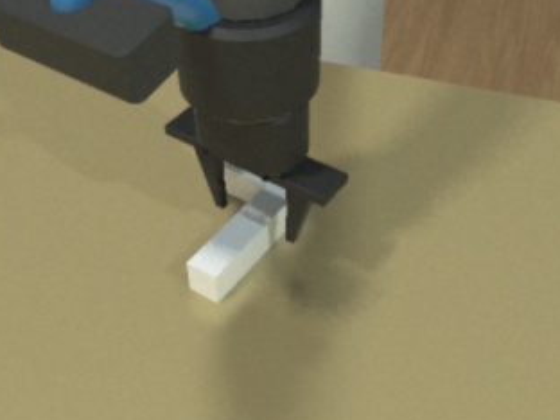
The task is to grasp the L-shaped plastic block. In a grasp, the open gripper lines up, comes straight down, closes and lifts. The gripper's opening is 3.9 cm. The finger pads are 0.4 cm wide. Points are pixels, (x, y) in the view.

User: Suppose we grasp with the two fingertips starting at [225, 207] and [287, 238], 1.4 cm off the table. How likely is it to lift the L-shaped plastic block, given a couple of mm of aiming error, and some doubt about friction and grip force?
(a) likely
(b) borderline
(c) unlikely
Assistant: a
